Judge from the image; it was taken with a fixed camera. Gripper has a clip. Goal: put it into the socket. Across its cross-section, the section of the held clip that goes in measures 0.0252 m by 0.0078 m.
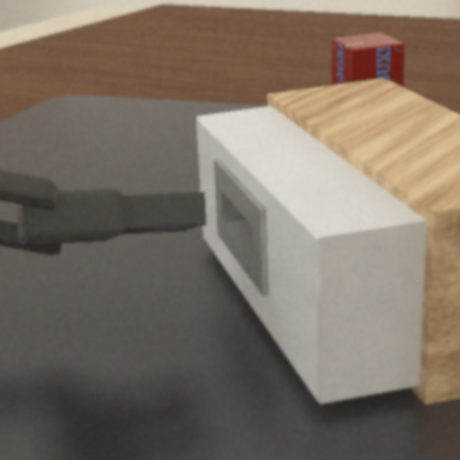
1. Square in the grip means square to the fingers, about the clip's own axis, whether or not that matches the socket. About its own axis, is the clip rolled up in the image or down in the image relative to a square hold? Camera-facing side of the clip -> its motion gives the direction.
Down
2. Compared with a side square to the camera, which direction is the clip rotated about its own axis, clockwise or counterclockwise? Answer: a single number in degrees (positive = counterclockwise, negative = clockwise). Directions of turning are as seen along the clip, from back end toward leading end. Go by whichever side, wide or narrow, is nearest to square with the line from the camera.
4
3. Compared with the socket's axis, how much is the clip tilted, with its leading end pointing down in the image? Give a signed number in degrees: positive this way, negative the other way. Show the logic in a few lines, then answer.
Leading end at (194, 212)
30 mm back along its center line: (72, 217)
If it were straight, that would be at (73, 231)
The difference has a component of 13.1 px up in the image
At about 4.18 px/mm, that's 13.1 / 4.18 = 3.1 mm
Its back end leans asin(3.1 / 30) = 6° that way, so its leading end points down in the image
Final answer: 6
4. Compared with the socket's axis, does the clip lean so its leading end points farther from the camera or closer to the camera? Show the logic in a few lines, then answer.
If it were straight, the clip would be seen about 78° from end-on
It's seen about 77° from end-on
Its back end leans 78 - 77 = 1° closer to the camera, so its leading end points farther from the camera
Final answer: Farther
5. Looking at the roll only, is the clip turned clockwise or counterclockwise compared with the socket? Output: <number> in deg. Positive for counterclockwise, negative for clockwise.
25
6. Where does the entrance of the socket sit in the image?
(236, 223)
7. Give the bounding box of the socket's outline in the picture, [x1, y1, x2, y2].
[221, 189, 253, 260]
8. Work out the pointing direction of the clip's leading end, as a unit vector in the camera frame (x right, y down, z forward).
[0.99, -0.05, 0.16]
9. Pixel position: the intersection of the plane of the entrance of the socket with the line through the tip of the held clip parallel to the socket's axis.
(237, 205)
